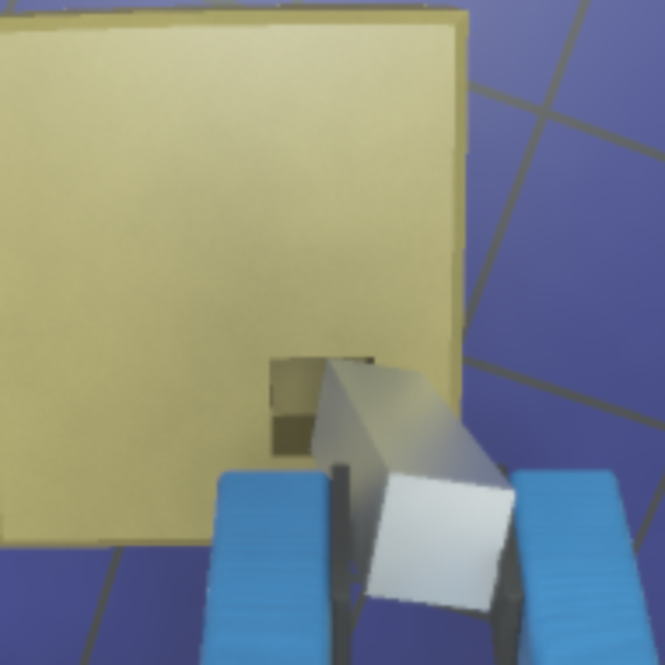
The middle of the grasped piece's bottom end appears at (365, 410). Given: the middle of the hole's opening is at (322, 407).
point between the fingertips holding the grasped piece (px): (416, 502)
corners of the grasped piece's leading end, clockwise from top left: (327, 357), (421, 372), (402, 463), (310, 449)
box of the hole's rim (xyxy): [269, 356, 374, 456]
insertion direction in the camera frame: [-0.04, -0.34, 0.94]
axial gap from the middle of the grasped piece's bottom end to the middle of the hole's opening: 0.0010 m
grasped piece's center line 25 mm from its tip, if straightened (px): (379, 476)
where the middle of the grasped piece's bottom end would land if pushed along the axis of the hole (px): (365, 408)
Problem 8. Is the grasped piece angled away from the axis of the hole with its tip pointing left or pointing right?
left
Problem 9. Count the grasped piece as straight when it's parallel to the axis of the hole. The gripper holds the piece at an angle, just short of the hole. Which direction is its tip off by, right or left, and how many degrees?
Left, 5 degrees
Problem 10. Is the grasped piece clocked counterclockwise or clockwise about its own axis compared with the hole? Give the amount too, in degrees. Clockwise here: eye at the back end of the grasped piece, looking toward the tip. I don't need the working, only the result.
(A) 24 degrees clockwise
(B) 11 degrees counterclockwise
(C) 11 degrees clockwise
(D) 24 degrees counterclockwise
C
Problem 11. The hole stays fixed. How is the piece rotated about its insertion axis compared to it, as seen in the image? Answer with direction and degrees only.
clockwise 11 degrees
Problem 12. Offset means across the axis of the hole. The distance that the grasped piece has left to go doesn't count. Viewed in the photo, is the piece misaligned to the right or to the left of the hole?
Right
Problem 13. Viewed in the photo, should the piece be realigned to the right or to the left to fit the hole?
Left
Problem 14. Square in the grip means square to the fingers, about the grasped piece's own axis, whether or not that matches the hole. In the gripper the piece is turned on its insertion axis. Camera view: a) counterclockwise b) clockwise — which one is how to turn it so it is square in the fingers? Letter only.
a
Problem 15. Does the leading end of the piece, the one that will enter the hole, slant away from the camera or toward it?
away
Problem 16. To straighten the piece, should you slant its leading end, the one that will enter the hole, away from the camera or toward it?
toward
